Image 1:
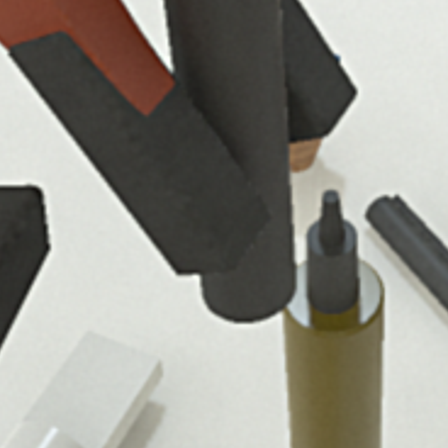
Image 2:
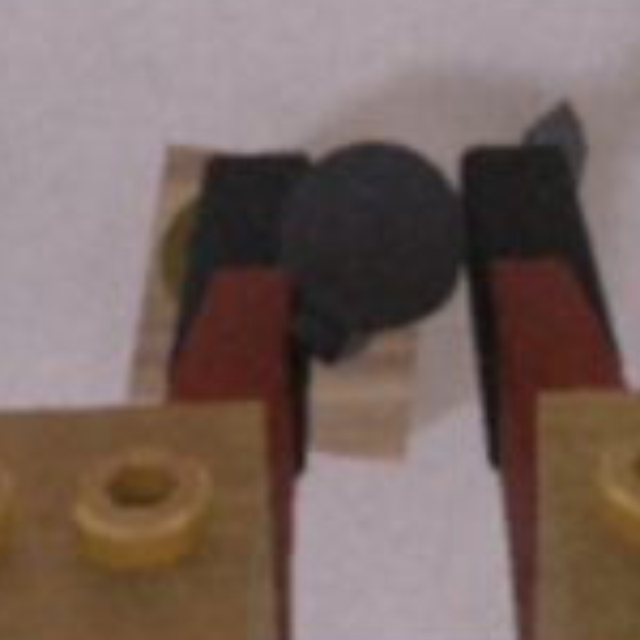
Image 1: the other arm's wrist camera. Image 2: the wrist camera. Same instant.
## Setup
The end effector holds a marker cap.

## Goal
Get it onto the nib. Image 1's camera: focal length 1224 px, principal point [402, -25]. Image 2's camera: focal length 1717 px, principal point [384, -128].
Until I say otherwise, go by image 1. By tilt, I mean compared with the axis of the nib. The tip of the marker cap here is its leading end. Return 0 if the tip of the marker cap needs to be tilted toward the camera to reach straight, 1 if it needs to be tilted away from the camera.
1
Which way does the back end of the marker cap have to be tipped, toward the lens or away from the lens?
Toward the lens
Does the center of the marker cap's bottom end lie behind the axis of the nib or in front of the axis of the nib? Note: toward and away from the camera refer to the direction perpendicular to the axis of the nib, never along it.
In front
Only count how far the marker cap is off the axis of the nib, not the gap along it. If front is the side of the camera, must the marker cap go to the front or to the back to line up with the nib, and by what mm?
To the back, 13.3 mm.
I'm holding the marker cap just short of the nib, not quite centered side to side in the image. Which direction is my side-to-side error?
Leftward.
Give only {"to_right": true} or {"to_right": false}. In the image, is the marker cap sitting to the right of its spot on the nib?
{"to_right": false}
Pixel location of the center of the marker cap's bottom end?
[249, 286]
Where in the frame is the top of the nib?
[330, 195]
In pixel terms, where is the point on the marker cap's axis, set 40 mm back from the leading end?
[222, 9]
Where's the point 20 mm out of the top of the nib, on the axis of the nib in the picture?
[328, 79]
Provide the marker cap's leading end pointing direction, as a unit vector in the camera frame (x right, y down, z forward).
[-0.01, 0.82, 0.58]
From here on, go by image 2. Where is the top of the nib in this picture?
[211, 242]
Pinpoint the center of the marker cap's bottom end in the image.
[401, 259]
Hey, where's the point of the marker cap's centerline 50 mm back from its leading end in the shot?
[374, 236]
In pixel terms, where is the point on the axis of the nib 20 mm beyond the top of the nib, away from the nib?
[186, 223]
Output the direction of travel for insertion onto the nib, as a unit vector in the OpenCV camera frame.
[0.00, 0.28, 0.96]
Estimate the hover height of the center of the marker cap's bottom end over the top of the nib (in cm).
0.04 cm
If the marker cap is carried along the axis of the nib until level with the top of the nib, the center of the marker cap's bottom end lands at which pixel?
[401, 260]
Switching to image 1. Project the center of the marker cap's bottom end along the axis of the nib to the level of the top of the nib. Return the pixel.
[249, 289]
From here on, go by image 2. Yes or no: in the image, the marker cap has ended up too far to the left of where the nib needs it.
No
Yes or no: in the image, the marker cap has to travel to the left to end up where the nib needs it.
Yes
